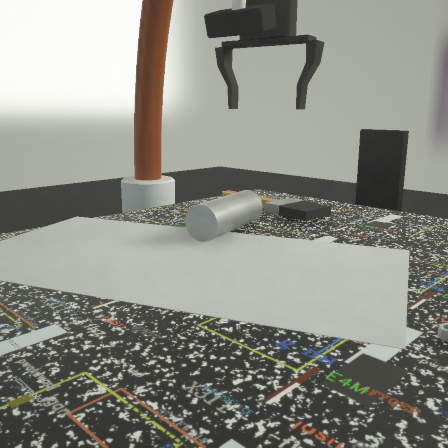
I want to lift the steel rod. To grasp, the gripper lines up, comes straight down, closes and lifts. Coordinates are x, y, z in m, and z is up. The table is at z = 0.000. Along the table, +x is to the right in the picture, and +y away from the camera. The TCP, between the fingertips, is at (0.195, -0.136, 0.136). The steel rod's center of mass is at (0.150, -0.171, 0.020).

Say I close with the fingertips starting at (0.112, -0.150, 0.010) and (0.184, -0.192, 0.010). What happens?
It's held firmly, and lifts cleanly.
